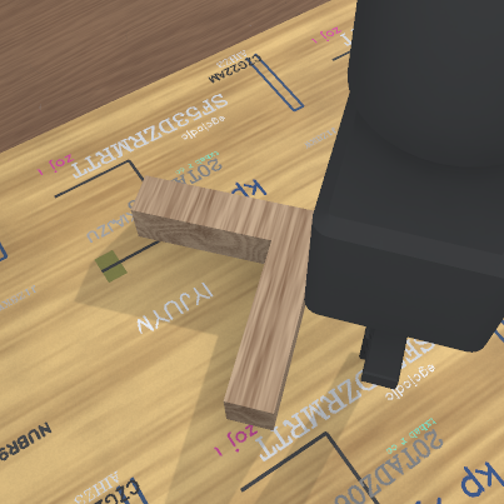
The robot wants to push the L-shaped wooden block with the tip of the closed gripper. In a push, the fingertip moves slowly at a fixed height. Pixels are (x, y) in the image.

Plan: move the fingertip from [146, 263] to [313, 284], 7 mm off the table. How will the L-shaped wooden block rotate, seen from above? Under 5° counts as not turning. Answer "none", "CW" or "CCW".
none
